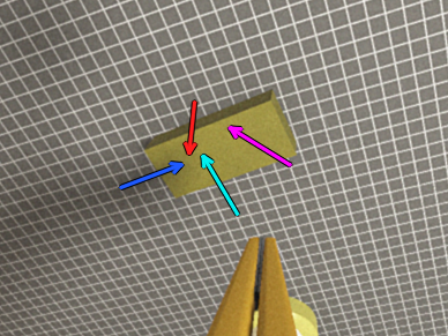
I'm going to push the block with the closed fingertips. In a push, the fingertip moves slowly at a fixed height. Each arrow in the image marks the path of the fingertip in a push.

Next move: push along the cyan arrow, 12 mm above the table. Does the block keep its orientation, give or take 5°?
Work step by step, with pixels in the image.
The push goes from [237, 214] to [203, 156].
In the image, it goes mostly up.
The center of mass is at [222, 145].
The push's line passes left of the center of mass.
Pushing up, left of the center of mass, turns it clockwise.
Answer: No
